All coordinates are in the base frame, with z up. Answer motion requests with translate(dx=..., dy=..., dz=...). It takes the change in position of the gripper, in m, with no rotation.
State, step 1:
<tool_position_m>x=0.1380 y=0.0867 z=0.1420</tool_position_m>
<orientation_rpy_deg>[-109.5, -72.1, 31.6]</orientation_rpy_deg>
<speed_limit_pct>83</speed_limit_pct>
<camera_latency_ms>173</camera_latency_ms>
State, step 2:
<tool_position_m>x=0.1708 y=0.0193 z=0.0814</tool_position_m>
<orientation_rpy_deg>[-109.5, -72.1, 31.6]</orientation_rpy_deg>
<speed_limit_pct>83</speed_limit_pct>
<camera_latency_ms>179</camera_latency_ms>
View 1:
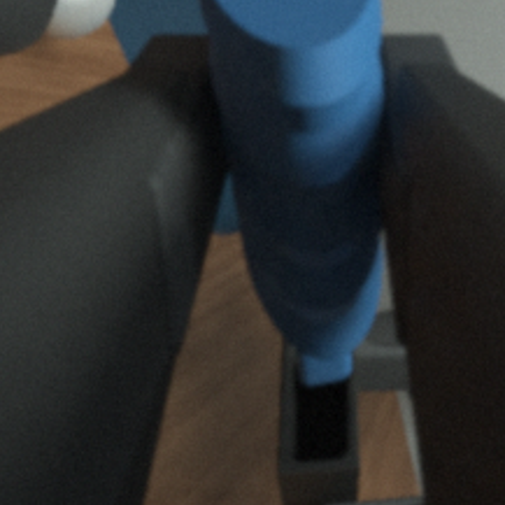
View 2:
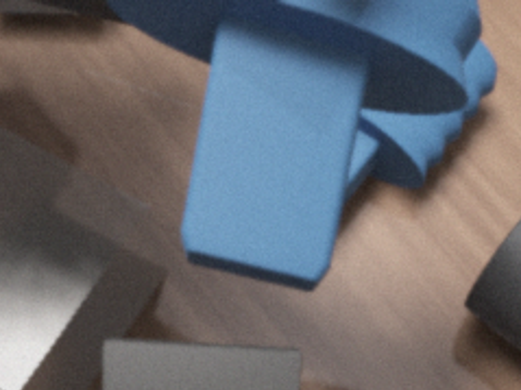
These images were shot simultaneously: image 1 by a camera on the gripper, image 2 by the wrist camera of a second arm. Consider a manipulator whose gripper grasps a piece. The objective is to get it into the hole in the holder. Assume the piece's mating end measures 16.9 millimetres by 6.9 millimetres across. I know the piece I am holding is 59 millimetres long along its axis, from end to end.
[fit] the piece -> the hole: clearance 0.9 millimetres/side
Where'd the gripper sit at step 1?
x=0.1380 y=0.0867 z=0.1420
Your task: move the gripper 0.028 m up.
translate(dx=0.0000, dy=0.0000, dz=0.0280)
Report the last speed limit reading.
83%
